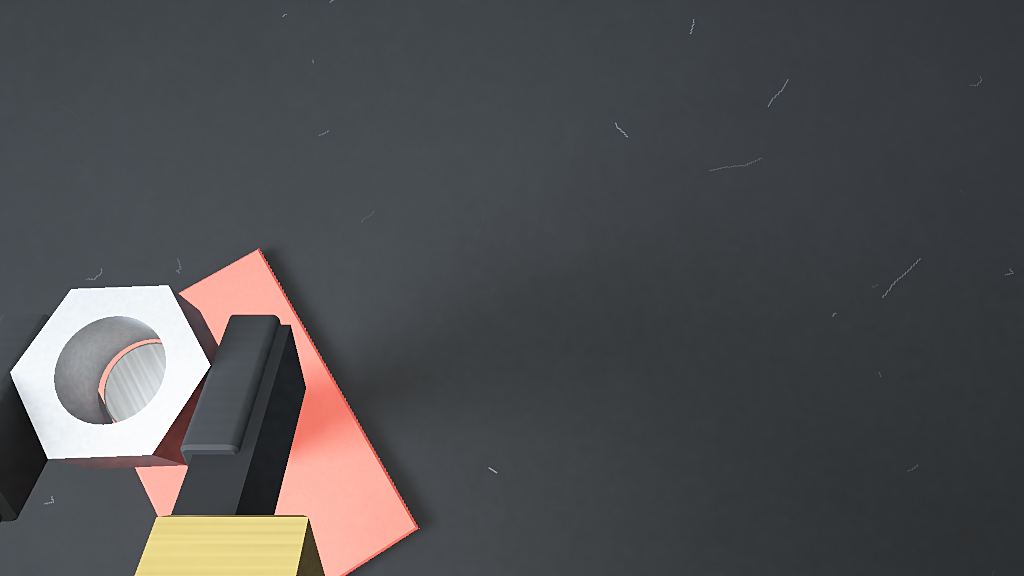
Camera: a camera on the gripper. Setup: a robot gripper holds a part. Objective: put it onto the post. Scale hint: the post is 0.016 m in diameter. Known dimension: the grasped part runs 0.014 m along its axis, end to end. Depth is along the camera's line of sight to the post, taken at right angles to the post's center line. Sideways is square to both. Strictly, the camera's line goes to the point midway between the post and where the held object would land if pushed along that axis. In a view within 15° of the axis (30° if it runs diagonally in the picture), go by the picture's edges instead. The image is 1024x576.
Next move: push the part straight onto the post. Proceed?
Yes. It's lined up and straight, so guide it straight on.
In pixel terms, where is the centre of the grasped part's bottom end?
(148, 387)
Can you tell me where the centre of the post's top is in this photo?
(149, 386)
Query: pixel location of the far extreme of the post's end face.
(112, 368)
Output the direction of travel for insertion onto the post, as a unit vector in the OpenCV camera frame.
[0.00, 0.32, 0.95]
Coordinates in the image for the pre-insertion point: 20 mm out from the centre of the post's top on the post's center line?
(90, 357)
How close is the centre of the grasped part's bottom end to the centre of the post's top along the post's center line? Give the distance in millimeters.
0.2 mm
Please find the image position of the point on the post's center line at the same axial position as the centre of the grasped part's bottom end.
(149, 386)
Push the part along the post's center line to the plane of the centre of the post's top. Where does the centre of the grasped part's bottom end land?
(149, 388)
